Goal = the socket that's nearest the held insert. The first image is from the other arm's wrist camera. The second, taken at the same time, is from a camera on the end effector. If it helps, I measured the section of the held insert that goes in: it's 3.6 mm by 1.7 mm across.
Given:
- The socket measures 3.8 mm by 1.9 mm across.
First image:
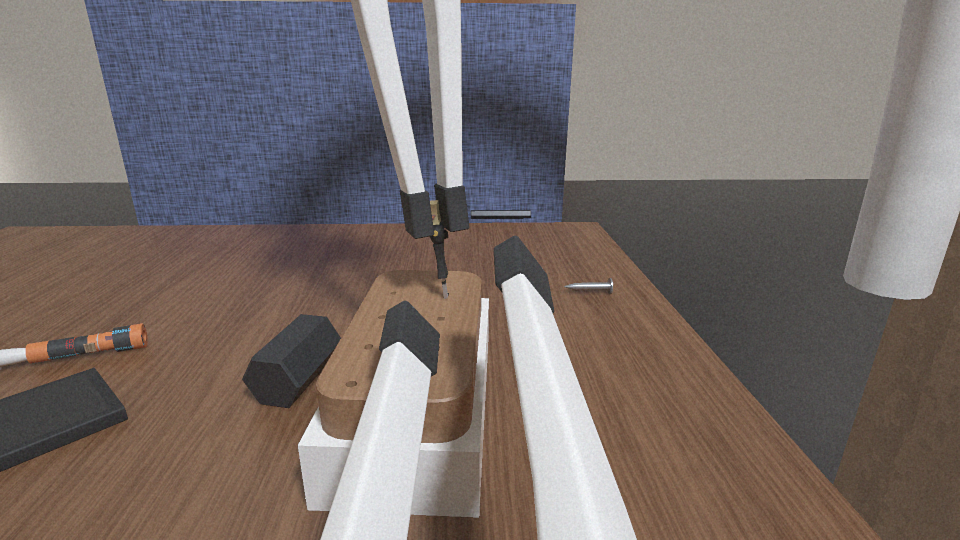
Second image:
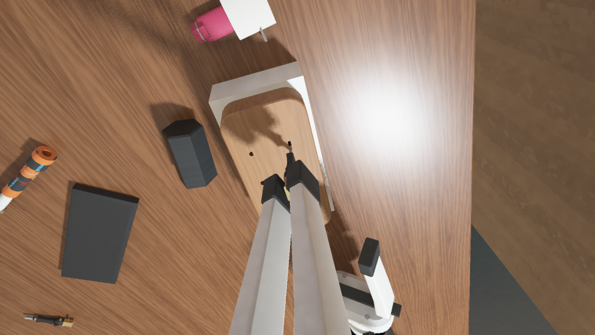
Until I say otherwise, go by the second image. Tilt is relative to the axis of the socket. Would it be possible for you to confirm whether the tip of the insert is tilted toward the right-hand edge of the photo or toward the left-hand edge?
It is tilted toward the right-hand edge.
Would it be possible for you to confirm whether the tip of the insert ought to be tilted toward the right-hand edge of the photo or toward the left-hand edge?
It ought to be tilted toward the left-hand edge.
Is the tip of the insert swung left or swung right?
It's swung right.
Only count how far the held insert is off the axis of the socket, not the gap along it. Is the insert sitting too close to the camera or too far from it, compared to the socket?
Too far
